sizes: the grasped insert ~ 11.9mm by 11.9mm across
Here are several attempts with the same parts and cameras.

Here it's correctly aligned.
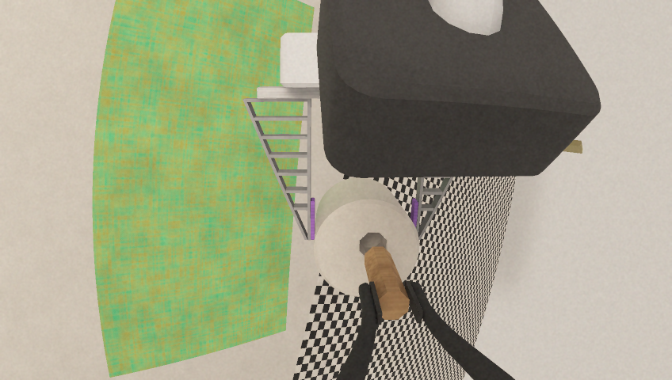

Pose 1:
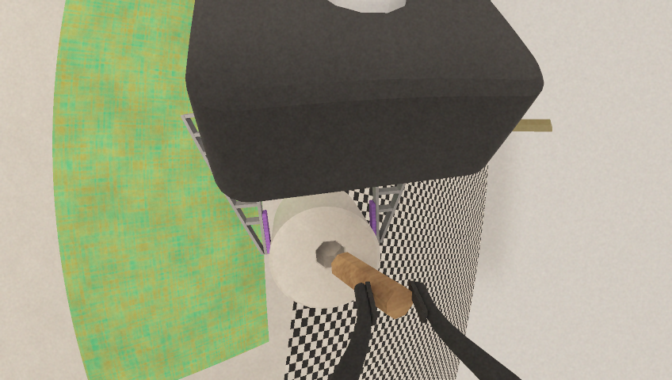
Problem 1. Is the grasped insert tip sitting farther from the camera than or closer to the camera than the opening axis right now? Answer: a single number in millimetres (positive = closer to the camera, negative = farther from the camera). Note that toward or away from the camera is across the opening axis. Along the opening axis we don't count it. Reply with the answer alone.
-1.9
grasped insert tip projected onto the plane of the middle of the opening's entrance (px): [340, 255]
